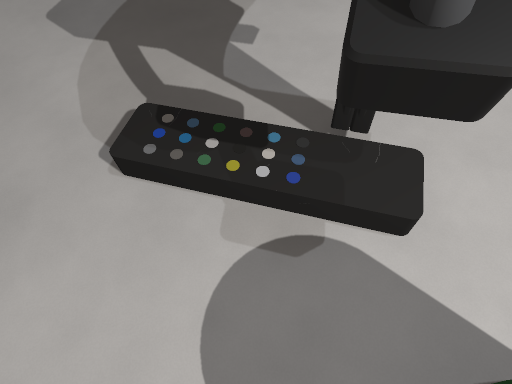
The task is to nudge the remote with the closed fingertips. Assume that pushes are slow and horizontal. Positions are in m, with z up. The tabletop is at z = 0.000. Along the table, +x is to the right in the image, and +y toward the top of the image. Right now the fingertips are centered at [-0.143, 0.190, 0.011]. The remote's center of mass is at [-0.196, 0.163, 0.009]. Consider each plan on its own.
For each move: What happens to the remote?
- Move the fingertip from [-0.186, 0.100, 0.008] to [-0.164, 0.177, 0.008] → It slides, and turns counterclockwise by about 35° (seen from above).
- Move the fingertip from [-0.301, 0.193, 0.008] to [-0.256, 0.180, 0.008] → It slides along with almost no turn.
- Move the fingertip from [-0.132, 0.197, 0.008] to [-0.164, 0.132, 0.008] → It slides, and turns clockwise by about 30° (seen from above).
